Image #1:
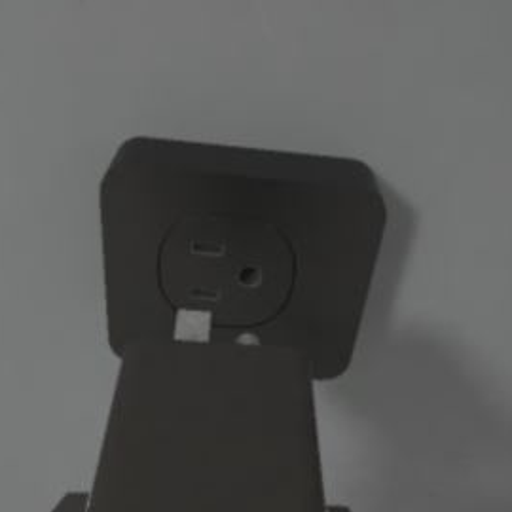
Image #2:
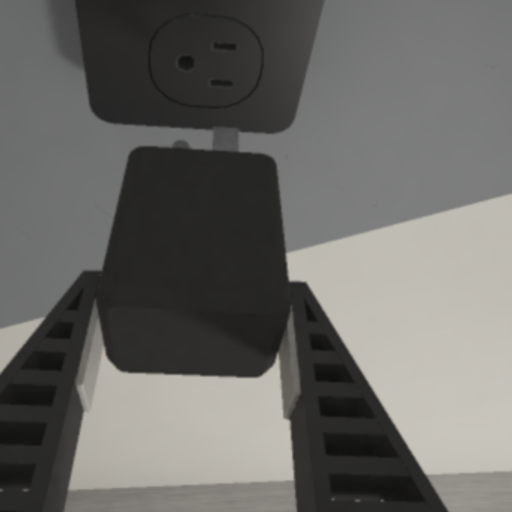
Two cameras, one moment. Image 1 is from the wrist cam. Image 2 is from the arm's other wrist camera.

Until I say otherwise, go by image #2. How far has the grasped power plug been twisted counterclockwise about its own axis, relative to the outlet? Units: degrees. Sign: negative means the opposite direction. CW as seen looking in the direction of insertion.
1

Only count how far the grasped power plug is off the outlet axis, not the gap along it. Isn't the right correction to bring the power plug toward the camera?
Yes

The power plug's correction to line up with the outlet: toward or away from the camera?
Toward

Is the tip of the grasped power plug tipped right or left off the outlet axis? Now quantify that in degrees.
1° right

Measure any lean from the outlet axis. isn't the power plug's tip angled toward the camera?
no

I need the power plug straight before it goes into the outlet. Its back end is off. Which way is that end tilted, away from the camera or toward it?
Toward the camera.
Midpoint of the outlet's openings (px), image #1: [226, 274]
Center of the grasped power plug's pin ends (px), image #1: [218, 339]
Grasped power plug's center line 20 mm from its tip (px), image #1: [214, 408]
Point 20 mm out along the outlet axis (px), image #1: [221, 318]
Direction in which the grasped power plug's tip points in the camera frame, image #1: [0.01, -0.70, 0.72]
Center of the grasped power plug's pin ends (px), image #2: [204, 147]
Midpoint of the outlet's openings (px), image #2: [206, 64]
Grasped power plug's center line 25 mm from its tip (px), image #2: [199, 218]
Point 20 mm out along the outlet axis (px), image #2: [204, 106]
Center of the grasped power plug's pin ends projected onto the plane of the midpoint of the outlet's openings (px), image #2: [205, 74]
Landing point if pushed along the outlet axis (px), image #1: [226, 262]
